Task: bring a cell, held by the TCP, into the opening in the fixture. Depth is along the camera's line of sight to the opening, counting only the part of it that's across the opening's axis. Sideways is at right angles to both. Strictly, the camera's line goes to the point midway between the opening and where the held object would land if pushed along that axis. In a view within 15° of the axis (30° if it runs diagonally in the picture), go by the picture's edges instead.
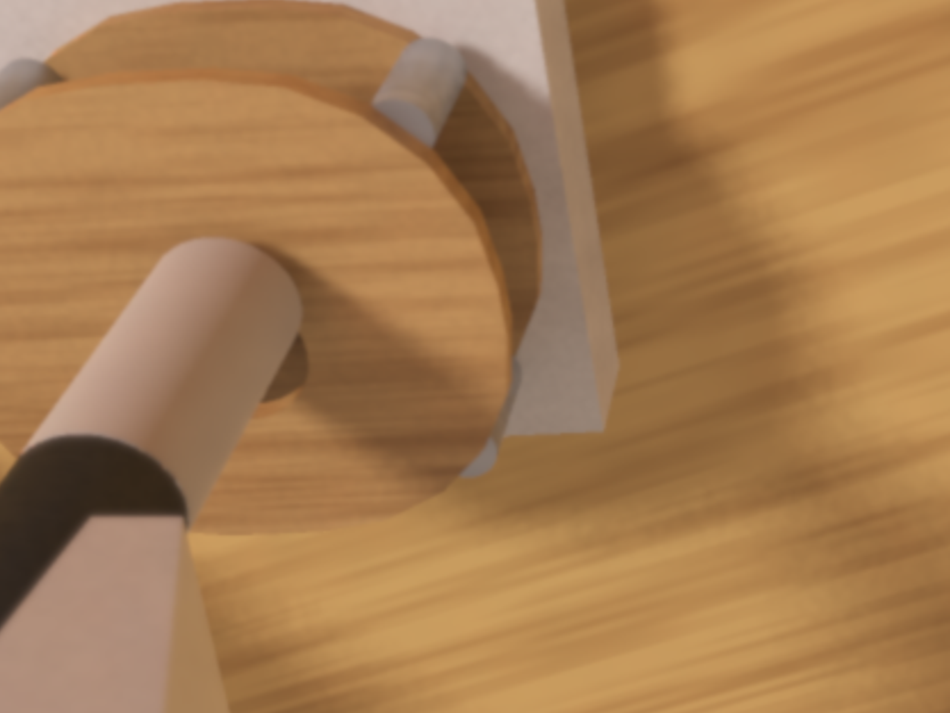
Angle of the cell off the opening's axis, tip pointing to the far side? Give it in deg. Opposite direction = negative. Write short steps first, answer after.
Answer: Tip at (228, 299)
20 mm back along its center line: (119, 471)
If it were straight, that would be at (119, 471)
The difference has a component of 0.0 px to the far side
At about 12.8 px/mm, that's 0.0 / 12.8 = 0.0 mm
Its tail end leans asin(0.0 / 20) = 0° that way
So: 0
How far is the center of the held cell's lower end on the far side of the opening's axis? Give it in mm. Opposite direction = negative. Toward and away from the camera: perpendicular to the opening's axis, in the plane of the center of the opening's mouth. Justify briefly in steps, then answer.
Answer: Tip at (228, 299), opening at (228, 355)
Gap along the axis ≈ 1.2 mm
Pushed straight in, it lands at (233, 290)
Its miss has a component of 59.3 px to the near side
Scale that way ≈ 11.36 px/mm
Offset = 59.3 / 11.36 = 5.2 mm
So: -5.2
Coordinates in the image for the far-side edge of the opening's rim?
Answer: (195, 408)
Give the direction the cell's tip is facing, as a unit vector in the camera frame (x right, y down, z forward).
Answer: [0.00, -0.48, 0.88]
